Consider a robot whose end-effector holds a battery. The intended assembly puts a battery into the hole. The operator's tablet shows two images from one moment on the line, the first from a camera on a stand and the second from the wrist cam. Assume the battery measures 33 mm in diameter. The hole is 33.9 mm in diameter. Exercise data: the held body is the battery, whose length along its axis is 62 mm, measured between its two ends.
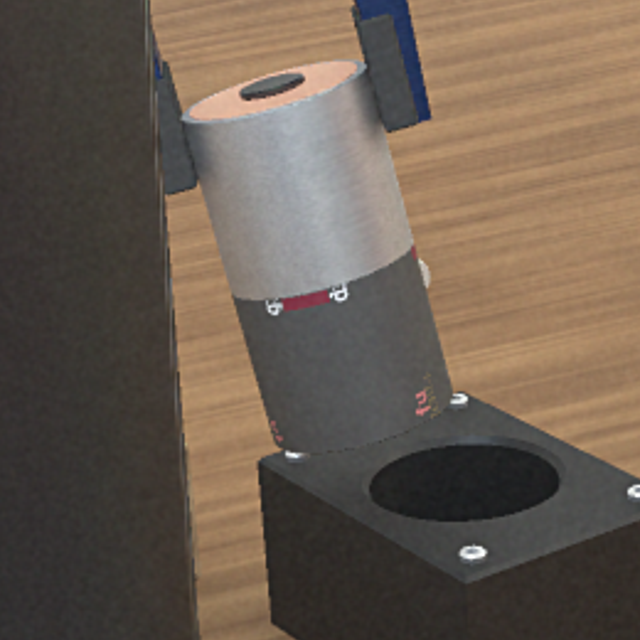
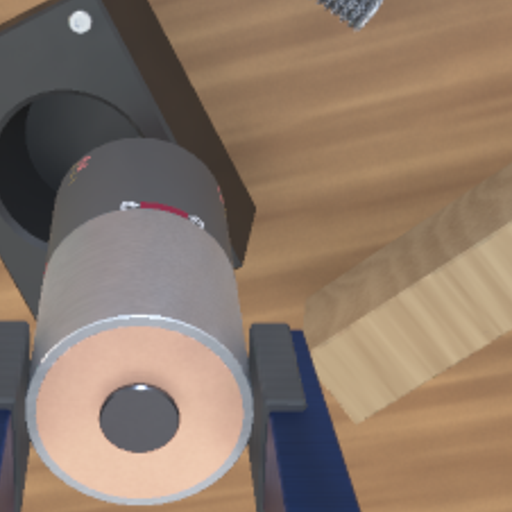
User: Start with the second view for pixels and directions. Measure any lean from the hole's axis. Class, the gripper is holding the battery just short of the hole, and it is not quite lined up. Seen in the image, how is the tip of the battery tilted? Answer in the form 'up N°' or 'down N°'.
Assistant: up 7°
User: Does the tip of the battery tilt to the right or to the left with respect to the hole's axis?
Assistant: Left
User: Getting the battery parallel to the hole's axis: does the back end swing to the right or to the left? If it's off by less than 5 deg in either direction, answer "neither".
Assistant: Left
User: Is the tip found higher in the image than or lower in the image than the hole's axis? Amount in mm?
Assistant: Lower, 2.8 mm
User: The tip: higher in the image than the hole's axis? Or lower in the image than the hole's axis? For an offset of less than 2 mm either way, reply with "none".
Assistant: Lower
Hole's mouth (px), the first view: [463, 477]
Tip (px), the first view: [363, 418]
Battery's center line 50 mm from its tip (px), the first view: [289, 151]
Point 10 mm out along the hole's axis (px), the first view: [461, 425]
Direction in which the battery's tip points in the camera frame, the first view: [0.28, 0.90, 0.32]
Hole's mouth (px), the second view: [69, 174]
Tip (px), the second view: [139, 214]
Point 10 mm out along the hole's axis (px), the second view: [57, 191]
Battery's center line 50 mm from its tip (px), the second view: [139, 369]
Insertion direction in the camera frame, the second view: [0.19, -0.24, 0.95]
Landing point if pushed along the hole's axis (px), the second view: [150, 192]
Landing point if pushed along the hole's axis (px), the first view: [367, 480]
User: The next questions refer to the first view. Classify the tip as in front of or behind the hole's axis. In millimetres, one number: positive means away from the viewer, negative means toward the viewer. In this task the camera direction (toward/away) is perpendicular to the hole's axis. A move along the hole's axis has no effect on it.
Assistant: 1.2
